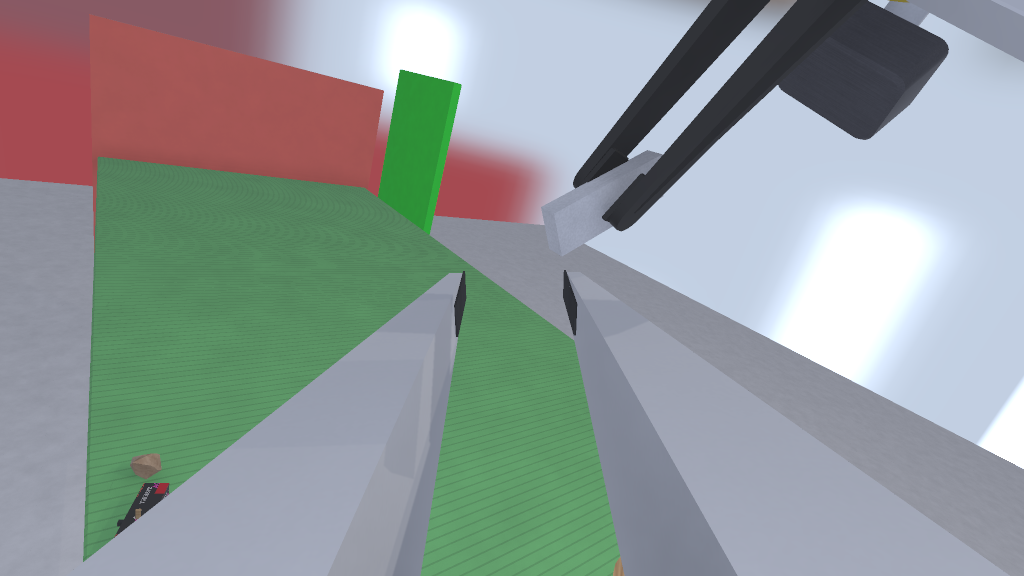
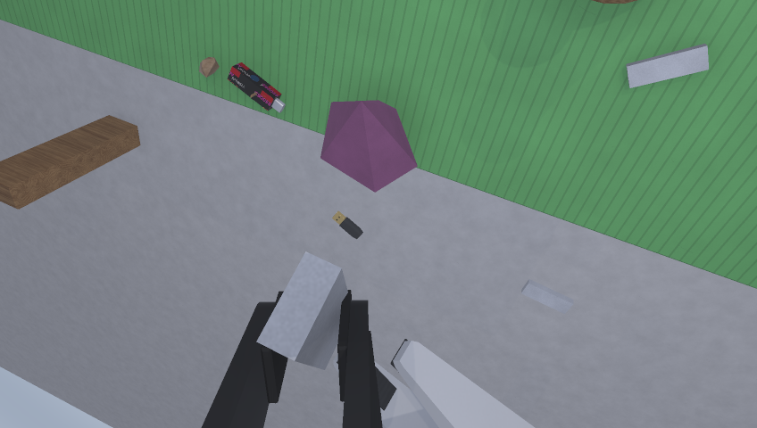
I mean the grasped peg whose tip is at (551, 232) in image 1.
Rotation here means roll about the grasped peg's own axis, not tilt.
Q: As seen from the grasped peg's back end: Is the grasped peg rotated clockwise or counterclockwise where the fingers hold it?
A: clockwise
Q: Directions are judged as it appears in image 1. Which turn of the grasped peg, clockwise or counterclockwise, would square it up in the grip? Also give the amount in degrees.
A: 26° clockwise
